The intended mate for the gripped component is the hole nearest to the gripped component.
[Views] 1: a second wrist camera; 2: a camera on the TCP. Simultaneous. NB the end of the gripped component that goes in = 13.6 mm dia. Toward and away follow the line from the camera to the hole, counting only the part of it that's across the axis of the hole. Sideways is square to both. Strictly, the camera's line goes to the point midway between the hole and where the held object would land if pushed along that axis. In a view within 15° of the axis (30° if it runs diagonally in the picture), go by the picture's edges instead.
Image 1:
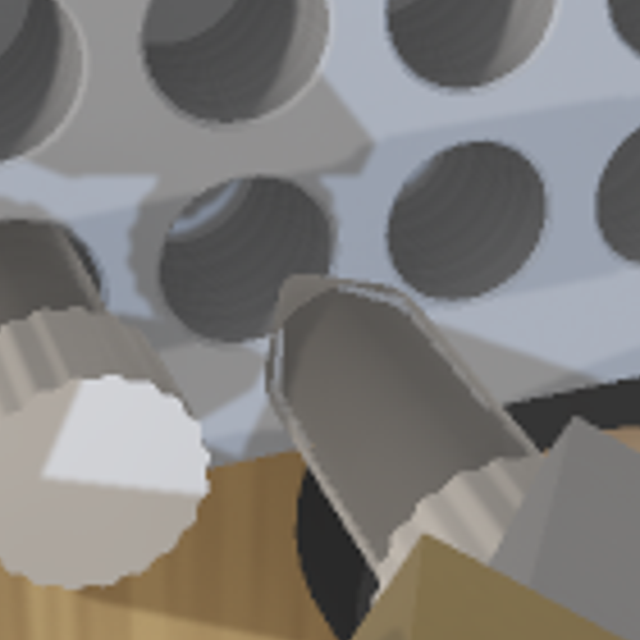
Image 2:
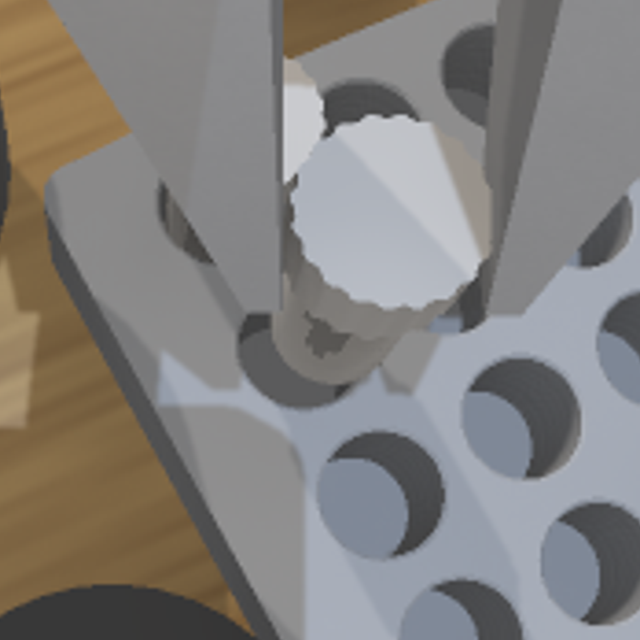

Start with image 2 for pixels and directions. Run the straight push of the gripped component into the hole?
Not yet. Move the gripped component 1.9 mm to the left and 1.0 mm away from the viewer. Then slide it straight in.
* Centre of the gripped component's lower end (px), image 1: (299, 291)
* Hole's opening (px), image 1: (249, 263)
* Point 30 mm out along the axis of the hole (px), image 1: (378, 437)
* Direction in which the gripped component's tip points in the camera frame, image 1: [-0.41, -0.55, 0.73]
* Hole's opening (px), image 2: (302, 345)
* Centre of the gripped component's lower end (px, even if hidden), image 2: (319, 348)
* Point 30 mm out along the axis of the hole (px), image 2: (342, 278)
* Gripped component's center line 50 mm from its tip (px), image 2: (394, 211)
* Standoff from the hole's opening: 6.8 mm
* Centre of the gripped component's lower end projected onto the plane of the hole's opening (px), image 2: (311, 360)
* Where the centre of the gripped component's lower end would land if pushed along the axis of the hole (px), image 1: (273, 258)
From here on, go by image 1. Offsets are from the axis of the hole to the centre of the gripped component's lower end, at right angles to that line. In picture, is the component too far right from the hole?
Yes
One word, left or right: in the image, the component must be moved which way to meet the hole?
left
